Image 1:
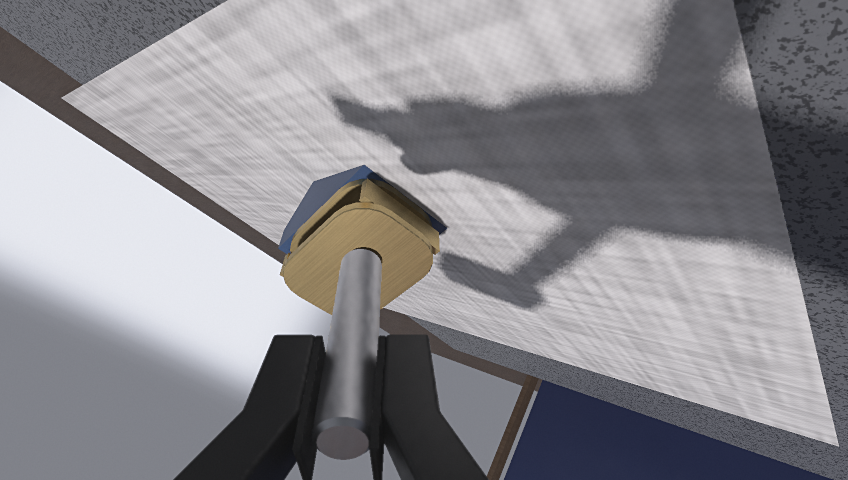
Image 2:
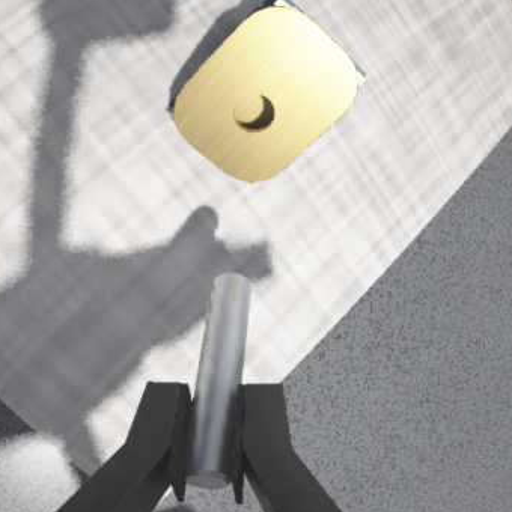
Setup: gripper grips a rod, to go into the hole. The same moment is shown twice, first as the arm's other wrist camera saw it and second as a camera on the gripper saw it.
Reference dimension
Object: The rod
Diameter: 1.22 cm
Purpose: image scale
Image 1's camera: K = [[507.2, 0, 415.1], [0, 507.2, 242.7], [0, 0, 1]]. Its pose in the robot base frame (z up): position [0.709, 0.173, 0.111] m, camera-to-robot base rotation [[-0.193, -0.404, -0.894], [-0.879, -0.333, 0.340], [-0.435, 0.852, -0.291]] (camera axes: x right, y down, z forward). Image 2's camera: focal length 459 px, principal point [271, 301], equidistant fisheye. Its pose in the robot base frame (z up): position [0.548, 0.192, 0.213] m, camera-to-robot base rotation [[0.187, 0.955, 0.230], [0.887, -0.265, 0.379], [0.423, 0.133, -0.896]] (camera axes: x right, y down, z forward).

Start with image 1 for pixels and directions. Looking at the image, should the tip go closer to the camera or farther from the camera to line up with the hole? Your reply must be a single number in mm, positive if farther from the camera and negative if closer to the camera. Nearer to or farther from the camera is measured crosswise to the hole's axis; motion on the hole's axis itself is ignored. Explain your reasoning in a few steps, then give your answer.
Image 1: tip at [361, 264], hole at [364, 260]
Image 2: tip at [232, 284], hole at [254, 113]
Let g be the gap along the axis, d the offset away from image 1's camera, and s the offset to the right in image 1
s ≈ -1.0 mm
In image 1 it looks 1.4 mm out along the axis: 0.68 g + 0.73 d = 1.4
In image 2 it looks 52.4 mm out along the axis: 0.26 g - 0.96 d + 0.01 s = 52.4
Solving: g = 47.0 mm, d = -41.9 mm
Answer: +41.9
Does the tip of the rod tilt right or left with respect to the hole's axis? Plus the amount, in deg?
1° left
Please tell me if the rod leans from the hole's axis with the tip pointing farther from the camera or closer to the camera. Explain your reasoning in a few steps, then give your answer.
Tip at [361, 264]
50 mm back along its center line: [348, 389]
If it were straight, that would be at [342, 415]
The difference has a component of 22.7 px closer to the camera
At about 2.47 px/mm, that's 22.7 / 2.47 = 9.2 mm
Its tail end leans asin(9.2 / 50) = 11° that way, so its tip points farther from the camera
Answer: farther
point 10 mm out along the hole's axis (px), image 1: [362, 276]
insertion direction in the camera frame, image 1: [0.01, -0.65, 0.76]
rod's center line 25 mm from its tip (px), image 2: [223, 349]
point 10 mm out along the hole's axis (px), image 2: [252, 120]
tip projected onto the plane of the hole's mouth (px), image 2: [241, 214]
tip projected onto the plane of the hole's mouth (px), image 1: [372, 178]
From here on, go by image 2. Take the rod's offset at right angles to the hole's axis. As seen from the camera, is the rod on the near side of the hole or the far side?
far
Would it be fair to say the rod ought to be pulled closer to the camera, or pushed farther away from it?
pulled
